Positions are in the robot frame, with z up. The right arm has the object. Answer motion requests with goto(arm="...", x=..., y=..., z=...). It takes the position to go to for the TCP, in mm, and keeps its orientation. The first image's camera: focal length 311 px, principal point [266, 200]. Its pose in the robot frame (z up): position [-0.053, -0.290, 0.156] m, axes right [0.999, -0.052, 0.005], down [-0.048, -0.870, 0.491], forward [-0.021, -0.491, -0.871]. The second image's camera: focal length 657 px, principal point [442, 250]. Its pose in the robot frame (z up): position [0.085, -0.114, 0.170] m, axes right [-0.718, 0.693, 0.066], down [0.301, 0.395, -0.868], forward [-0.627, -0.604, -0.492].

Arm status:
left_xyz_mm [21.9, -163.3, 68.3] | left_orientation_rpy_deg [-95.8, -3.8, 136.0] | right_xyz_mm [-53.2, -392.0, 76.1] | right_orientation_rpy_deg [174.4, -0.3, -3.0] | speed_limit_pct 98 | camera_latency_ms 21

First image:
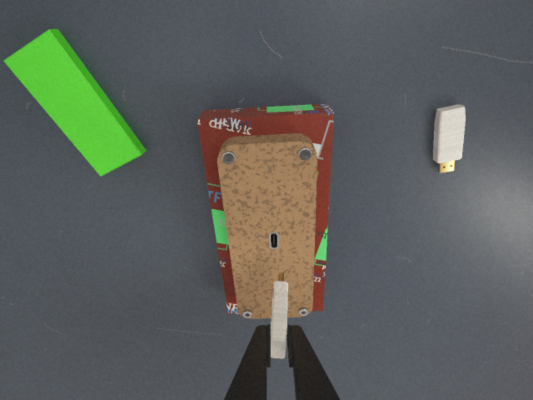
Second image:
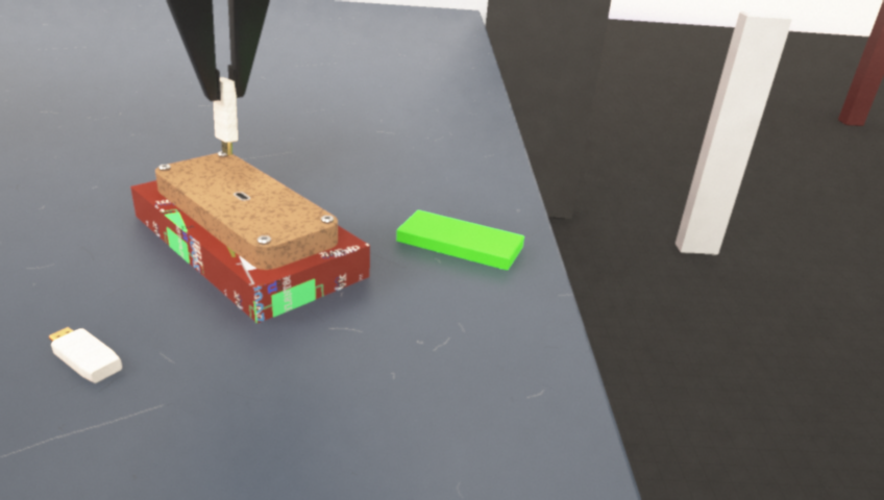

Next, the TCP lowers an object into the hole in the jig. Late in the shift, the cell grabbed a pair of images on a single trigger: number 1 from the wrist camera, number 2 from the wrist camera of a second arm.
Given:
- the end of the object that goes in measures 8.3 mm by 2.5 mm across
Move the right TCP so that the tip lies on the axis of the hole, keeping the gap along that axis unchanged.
goto(arm="right", x=-55.7, y=-386.2, z=76.1)

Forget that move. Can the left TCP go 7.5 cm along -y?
goto(arm="left", x=21.9, y=-238.3, z=68.3)
